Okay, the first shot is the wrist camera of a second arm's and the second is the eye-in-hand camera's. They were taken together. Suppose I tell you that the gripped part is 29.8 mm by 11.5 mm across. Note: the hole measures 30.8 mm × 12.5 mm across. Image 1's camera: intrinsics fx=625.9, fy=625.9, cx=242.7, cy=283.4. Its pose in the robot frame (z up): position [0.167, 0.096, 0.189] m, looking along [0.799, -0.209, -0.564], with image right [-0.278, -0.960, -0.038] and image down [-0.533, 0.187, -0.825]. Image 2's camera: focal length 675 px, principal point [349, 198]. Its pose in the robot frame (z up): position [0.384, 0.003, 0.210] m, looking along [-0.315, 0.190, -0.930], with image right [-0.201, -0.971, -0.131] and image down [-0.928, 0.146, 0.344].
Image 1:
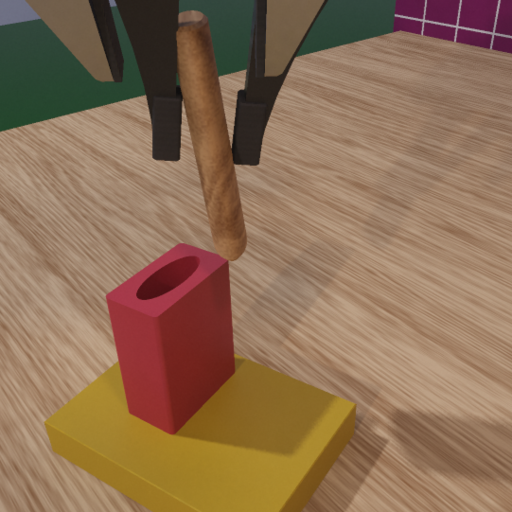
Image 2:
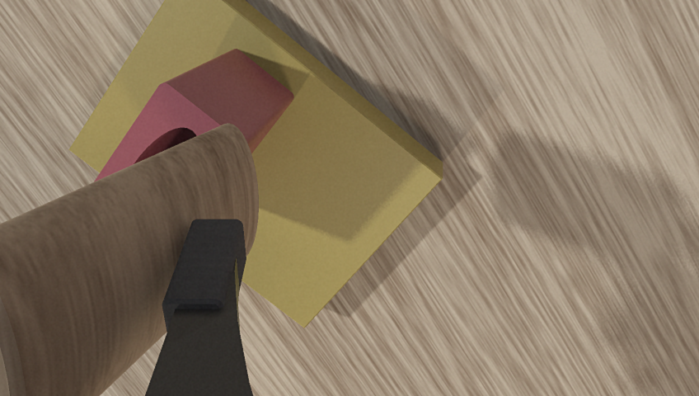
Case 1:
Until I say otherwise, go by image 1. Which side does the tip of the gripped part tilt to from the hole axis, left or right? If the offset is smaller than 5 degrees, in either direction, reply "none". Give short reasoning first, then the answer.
Tip at [230, 241]
50 mm back along its center line: [201, 94]
If it were straight, that would be at [222, 94]
The difference has a component of 19.9 px left
At about 3.39 px/mm, that's 19.9 / 3.39 = 5.9 mm
Its rear end leans asin(5.9 / 50) = 7° that way, so its tip points right
Final answer: Right
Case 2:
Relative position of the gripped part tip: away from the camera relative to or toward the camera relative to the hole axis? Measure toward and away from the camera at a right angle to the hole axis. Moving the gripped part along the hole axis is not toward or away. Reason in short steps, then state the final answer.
Image 1: tip at [230, 241], hole at [169, 276]
Image 2: tip at [234, 193], hole at [156, 180]
Let g be the gap along the axis, d the offset away from image 1's camera, and s the offset to the right in image 1
s ≈ 21.9 mm
In image 1 it looks 9.4 mm out along the axis: 0.84 g + 0.55 d - 0.03 s = 9.4
In image 2 it looks -10.4 mm out along the axis: 0.5 g - 0.52 d - 0.69 s = -10.4
Solving: g = 11.0 mm, d = 1.5 mm
Final answer: Away
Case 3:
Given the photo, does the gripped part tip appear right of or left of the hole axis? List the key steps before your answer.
Tip at [230, 241], hole at [169, 276]
Gap along the axis ≈ 11.1 mm
Pushed straight in, it lands at [232, 268]
Its miss has a component of 63.3 px right
Scale that way ≈ 2.89 px/mm
Offset = 63.3 / 2.89 = 21.9 mm
Final answer: Right
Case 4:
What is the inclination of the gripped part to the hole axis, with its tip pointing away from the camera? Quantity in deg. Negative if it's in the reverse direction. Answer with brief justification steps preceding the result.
Tip at [230, 241]
50 mm back along its center line: [201, 94]
If it were straight, that would be at [222, 94]
The difference has a component of 2.9 px away from the camera
At about 1.07 px/mm, that's 2.9 / 1.07 = 2.7 mm
Its rear end leans asin(2.7 / 50) = 3° that way, so its tip points toward the camera
Final answer: -3
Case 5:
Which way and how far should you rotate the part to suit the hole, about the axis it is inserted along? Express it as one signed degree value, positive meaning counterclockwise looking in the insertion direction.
-39°
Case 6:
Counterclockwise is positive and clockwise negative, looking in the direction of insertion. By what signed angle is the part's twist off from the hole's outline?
+39°
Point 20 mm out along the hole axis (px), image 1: [162, 225]
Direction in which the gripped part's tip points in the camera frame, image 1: [0.16, 0.84, 0.52]
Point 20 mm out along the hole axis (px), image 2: [116, 212]
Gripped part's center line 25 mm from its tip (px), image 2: [176, 233]
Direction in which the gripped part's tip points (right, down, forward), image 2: [0.25, -0.29, 0.93]
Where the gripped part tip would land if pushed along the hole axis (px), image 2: [249, 176]
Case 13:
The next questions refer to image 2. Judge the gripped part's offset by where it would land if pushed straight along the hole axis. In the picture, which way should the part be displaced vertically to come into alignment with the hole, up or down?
Down
